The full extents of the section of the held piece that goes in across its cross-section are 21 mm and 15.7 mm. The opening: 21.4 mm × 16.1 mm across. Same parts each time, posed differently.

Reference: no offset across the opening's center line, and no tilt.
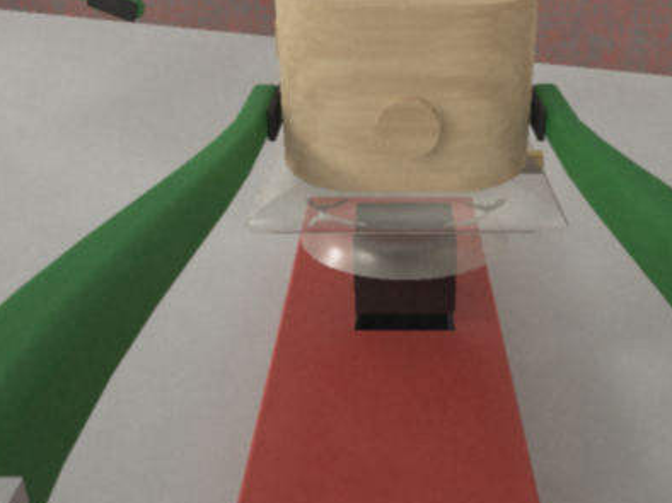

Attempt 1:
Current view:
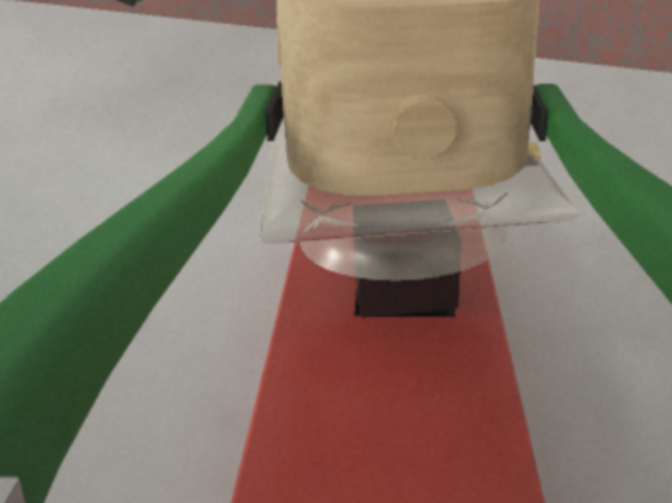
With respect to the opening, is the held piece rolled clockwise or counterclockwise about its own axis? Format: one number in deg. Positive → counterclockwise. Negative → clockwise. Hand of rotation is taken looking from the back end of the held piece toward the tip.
7.4
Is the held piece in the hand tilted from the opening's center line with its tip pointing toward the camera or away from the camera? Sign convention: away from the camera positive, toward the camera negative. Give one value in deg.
0.0
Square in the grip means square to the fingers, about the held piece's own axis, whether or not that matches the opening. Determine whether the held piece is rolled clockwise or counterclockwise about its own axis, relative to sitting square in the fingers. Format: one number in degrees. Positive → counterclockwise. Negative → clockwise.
7.4
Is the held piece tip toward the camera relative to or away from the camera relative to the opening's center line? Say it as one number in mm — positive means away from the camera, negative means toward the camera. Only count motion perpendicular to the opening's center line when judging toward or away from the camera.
0.0
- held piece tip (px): [404, 290]

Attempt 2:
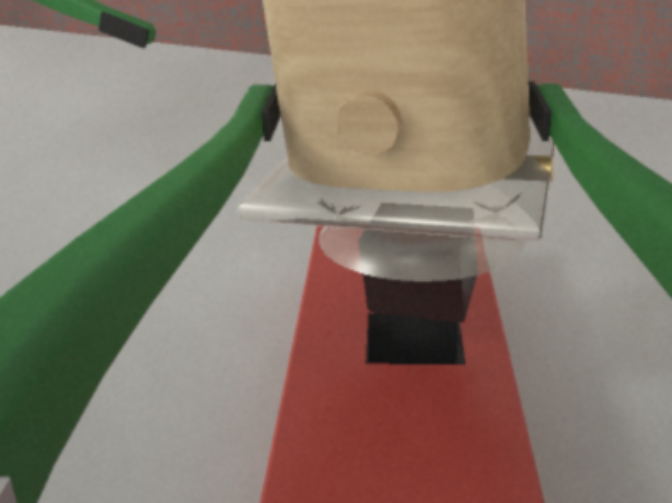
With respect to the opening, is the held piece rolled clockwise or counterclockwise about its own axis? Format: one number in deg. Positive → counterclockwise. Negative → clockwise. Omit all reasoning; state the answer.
-16.9
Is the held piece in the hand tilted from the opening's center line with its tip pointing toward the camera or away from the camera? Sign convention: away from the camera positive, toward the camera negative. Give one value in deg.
-0.9
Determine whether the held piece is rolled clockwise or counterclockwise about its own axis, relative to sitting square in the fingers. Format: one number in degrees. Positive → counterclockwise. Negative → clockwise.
-16.9
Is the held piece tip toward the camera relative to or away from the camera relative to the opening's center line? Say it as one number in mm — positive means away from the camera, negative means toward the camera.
0.2
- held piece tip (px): [424, 294]

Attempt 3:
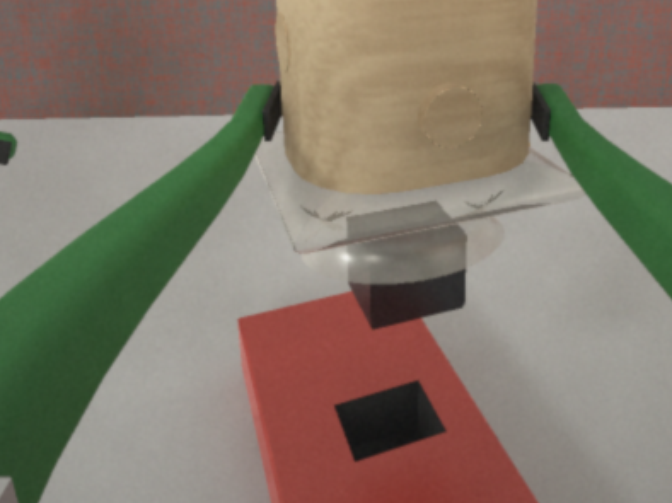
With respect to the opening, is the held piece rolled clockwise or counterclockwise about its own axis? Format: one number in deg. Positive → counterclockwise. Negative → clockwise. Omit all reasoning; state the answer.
-0.7
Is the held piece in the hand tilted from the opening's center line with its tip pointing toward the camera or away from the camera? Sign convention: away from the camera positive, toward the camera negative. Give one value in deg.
-2.0
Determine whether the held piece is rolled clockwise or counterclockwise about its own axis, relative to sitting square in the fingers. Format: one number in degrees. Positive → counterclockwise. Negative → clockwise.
20.3
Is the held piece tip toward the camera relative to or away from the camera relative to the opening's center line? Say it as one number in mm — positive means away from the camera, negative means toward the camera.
3.2
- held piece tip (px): [405, 298]

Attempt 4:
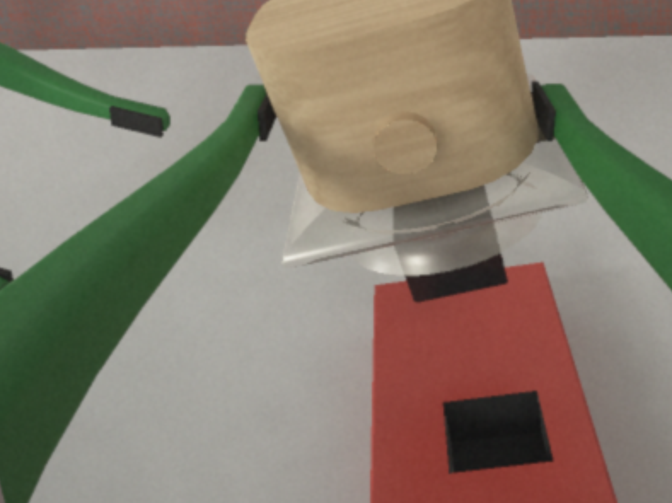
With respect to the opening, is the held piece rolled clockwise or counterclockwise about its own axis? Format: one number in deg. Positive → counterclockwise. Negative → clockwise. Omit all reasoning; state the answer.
0.0
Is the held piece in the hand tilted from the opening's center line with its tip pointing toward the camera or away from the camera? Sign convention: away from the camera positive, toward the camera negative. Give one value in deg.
-0.3
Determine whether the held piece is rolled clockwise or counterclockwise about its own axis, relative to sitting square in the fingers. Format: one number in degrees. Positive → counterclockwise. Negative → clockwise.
0.6
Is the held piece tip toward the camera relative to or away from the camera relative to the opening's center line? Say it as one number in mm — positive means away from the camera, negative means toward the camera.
22.4
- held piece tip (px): [458, 269]
